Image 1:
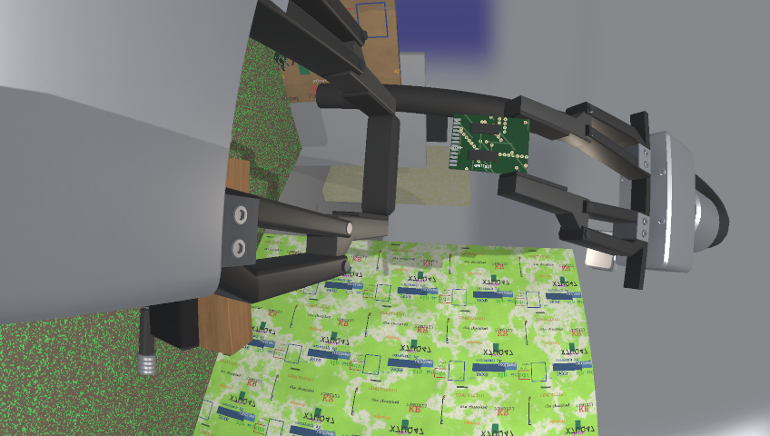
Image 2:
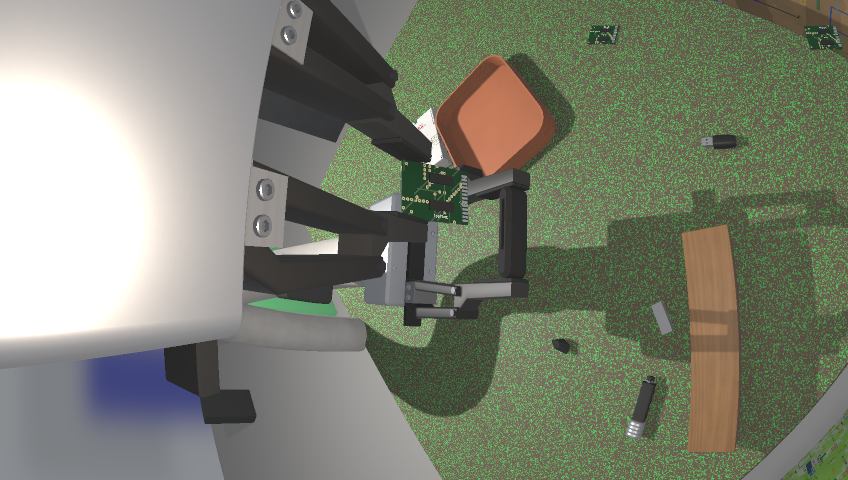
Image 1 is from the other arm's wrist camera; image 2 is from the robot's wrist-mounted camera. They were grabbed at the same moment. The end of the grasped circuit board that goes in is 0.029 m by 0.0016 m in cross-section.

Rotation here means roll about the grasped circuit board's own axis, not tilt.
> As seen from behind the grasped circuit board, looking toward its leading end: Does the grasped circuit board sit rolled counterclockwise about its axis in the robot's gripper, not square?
yes
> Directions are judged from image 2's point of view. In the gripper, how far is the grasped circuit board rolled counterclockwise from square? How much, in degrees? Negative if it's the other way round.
+6
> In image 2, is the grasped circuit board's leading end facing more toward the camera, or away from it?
away
